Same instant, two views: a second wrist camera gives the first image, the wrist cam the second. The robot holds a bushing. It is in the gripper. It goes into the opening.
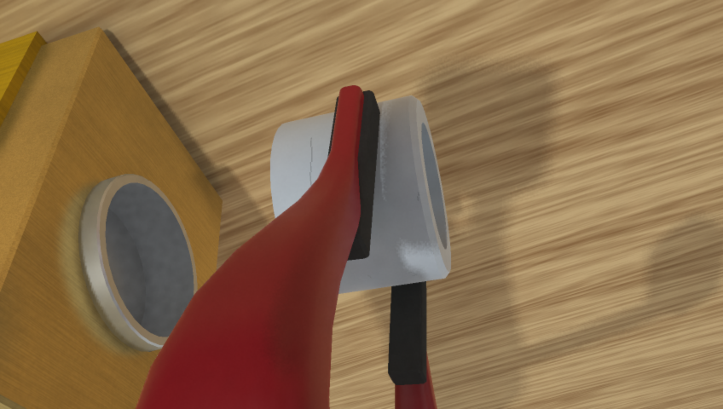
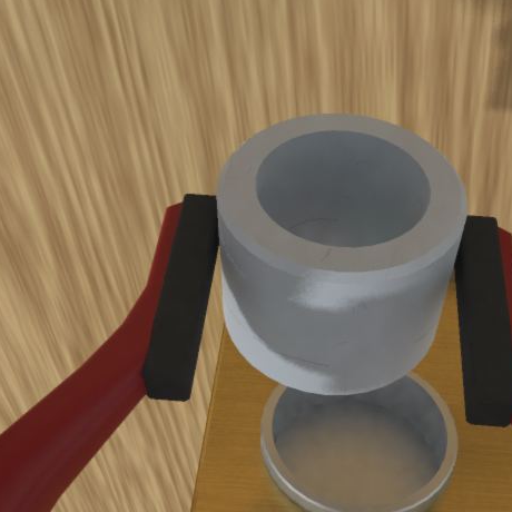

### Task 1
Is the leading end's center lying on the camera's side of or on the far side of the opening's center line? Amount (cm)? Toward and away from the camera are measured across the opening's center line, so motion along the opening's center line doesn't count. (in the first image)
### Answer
1.09 cm to the camera's side
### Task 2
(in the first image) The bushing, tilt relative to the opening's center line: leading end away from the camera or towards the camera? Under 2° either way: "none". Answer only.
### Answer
Away
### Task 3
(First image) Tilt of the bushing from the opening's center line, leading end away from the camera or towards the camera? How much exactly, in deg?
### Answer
4.5° away
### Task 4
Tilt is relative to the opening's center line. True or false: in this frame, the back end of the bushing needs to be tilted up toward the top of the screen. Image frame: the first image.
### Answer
True
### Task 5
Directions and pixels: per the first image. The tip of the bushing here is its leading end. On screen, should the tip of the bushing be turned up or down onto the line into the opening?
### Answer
down
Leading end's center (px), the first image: [306, 209]
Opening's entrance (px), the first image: [154, 258]
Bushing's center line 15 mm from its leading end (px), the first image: [371, 197]
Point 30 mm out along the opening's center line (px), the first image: [267, 228]
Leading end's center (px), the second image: [331, 303]
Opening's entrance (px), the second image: [359, 426]
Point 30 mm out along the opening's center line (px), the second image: [373, 332]
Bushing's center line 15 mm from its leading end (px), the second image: [336, 246]
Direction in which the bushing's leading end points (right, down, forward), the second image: [-0.04, 0.69, 0.72]
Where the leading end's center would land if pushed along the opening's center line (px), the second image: [317, 446]
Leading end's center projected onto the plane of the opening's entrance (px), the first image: [129, 256]
